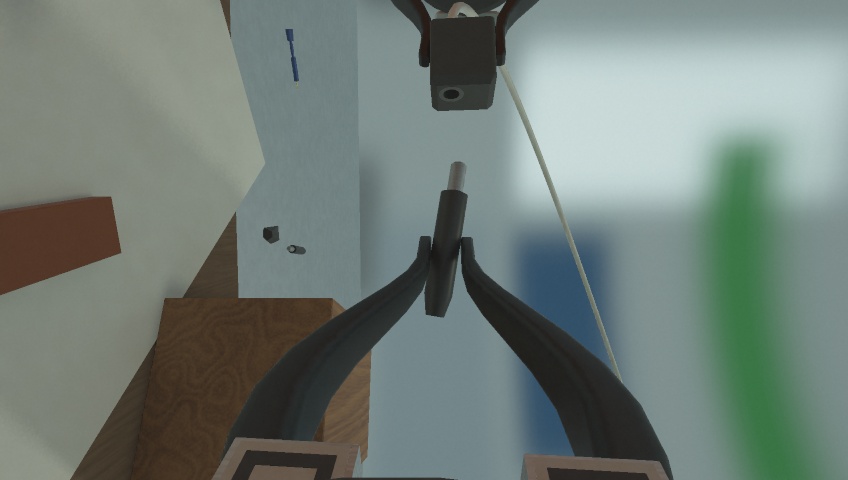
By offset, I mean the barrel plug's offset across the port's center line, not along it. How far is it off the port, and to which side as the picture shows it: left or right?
2.5 mm to the right
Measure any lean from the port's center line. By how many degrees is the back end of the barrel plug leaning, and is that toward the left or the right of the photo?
9.4°, toward the left.
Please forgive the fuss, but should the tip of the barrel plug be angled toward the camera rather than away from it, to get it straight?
No
